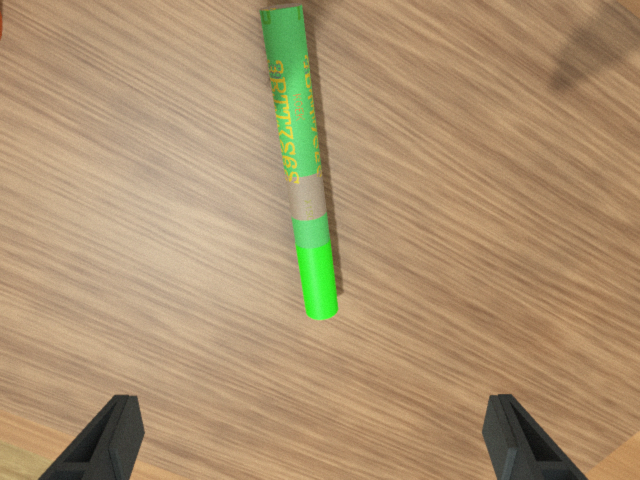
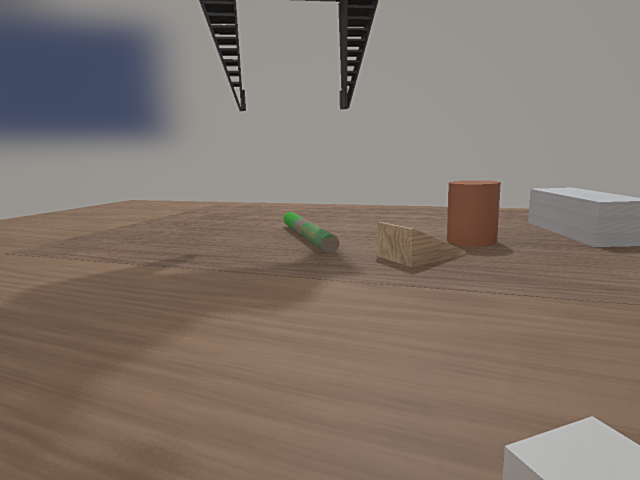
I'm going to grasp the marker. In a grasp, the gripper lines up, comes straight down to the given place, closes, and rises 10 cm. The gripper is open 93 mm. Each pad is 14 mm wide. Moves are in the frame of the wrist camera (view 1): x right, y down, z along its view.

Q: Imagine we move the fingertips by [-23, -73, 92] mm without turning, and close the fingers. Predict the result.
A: It's held firmly, and lifts cleanly.
